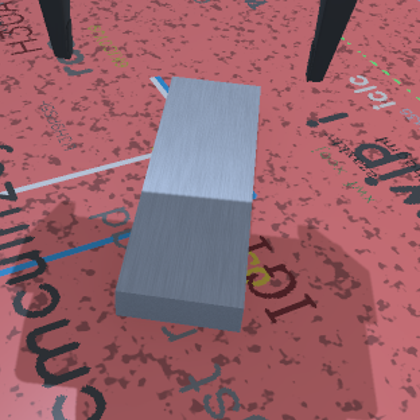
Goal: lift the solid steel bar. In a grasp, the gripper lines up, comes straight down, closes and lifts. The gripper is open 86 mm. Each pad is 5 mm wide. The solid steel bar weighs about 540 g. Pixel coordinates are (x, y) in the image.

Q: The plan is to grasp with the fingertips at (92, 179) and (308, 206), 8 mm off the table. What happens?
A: It's held firmly, and lifts cleanly.
